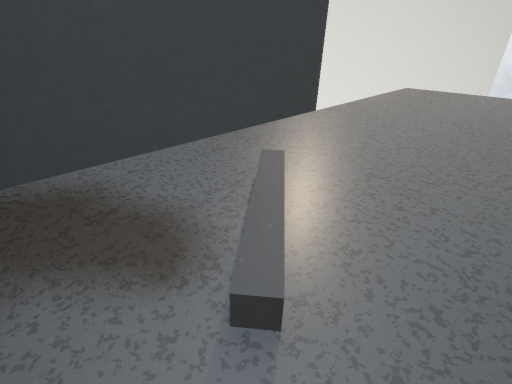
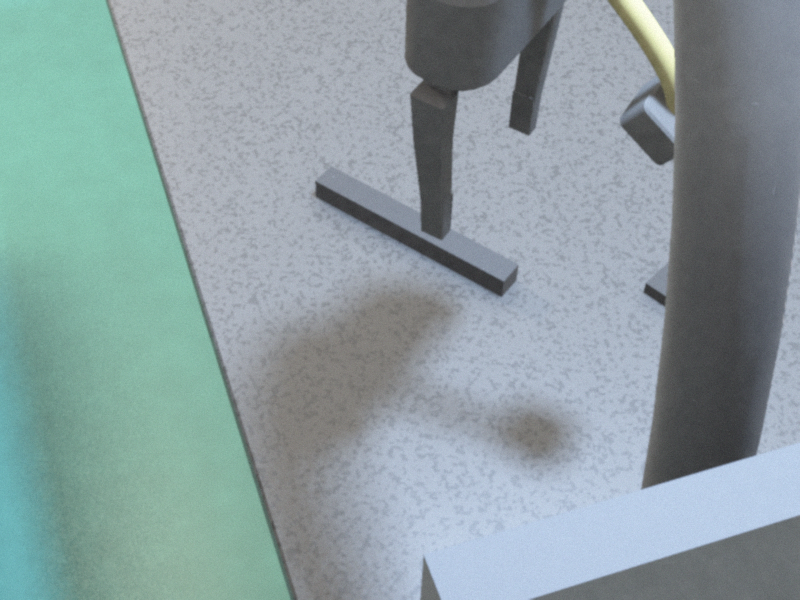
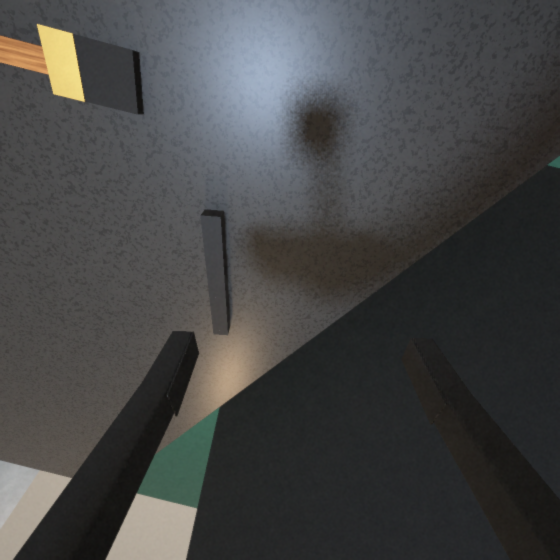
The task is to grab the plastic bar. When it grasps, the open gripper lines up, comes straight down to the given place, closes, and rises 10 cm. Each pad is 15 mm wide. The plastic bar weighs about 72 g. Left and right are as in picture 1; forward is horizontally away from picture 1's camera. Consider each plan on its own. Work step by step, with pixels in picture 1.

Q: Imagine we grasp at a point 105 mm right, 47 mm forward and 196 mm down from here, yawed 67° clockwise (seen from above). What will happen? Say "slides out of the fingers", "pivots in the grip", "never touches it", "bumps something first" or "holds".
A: Open fingertips: [252, 211] and [337, 330]
Their height above the table: 7 mm
Way in: a finger hits the plastic bar at [251, 195].
Answer: bumps something first

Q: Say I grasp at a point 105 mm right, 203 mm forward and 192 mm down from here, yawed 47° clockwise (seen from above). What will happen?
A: Open fingertips: [240, 142] and [309, 169]
Their height above the table: 11 mm
Way in: clear.
The fingers overlap it by 9 mm from their tips.
They only catch its edge, so the first finger pushes it aside.
Answer: A finger catches its edge, and pushes it aside.

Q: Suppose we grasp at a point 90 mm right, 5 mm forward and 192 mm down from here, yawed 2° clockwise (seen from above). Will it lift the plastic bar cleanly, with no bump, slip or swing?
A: Open fingertips: [138, 302] and [379, 322]
Their height above the table: 11 mm
Way in: clear.
The fingers overlap it by 9 mm from their tips.
Width at the pads: 21 mm
Once gripped, the pads press on it head-on.
Weight: about 72 g
Center of mass: [267, 204], 91 mm horizontally from the middle of where it's gripped
The pads can hold that.
Answer: Yes

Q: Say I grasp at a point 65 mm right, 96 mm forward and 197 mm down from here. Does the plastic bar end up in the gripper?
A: Open fingertips: [149, 206] and [292, 212]
Their height above the table: 6 mm
Way in: clear.
The fingers overlap it by 13 mm from their tips.
Width at the pads: 21 mm
Once gripped, the pads press on it head-on.
Weight: about 72 g
Center of mass: [267, 204], 3 mm horizontally from the middle of where it's gripped
The pads can hold that.
Answer: Yes

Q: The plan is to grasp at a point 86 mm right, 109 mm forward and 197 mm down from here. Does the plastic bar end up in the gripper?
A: Open fingertips: [182, 199] and [318, 205]
Their height above the table: 6 mm
Way in: clear.
The fingers overlap it by 14 mm from their tips.
Width at the pads: 22 mm
Once gripped, the pads press on it head-on.
Weight: about 72 g
Center of mass: [267, 204], 10 mm horizontally from the middle of where it's gripped
The pads can hold that.
Answer: Yes
